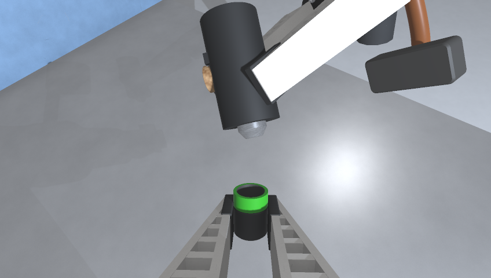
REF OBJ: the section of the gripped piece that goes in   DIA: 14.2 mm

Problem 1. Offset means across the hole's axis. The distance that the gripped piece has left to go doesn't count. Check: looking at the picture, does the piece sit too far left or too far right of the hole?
Too far right

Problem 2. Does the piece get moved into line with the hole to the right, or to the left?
left

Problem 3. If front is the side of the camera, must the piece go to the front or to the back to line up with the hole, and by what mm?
To the front, 2.6 mm.

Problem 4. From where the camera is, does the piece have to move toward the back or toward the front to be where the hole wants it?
front

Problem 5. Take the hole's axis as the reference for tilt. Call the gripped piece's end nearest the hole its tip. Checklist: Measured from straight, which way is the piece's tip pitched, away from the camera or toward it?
The tip is pitched 17° toward the camera.

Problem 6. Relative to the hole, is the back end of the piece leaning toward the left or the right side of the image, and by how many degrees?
Toward the left side, 13 degrees

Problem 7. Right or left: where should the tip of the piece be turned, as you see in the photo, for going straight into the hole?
left
